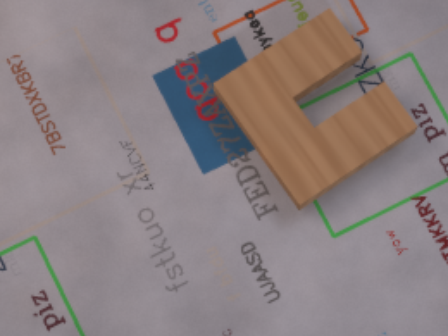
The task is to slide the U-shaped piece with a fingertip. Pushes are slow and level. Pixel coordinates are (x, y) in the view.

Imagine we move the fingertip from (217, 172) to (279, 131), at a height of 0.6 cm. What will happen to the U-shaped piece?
It slides along with almost no turn.
